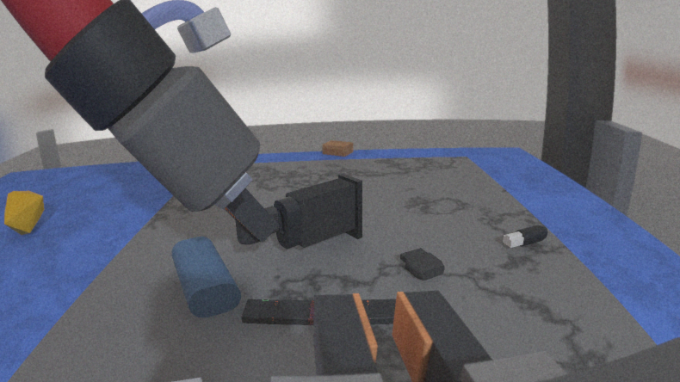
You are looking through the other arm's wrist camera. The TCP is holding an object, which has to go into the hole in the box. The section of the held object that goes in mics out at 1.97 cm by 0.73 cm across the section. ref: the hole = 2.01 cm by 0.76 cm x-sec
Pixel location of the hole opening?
(281, 222)
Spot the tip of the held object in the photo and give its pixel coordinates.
(276, 219)
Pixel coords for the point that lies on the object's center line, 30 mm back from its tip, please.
(240, 230)
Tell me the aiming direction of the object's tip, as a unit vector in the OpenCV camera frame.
[0.82, -0.22, 0.52]
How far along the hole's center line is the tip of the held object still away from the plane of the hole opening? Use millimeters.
8.8 mm
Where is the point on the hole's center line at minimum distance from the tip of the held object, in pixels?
(271, 225)
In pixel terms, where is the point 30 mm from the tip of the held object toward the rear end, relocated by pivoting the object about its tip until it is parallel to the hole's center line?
(239, 231)
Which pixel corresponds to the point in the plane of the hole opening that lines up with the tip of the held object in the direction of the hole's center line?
(286, 216)
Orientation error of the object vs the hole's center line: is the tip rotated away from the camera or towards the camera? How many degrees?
Away, 2°
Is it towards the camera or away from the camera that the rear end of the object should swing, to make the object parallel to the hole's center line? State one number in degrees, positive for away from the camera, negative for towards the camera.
+2
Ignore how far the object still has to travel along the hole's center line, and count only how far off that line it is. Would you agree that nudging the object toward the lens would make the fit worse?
Yes
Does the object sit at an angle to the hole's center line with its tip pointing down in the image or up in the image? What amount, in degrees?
Down, 1°
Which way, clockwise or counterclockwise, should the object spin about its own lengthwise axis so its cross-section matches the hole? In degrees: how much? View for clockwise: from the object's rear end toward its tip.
0°
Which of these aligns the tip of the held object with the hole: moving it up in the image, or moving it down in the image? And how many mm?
Down, 3.2 mm
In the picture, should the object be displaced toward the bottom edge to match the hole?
Yes
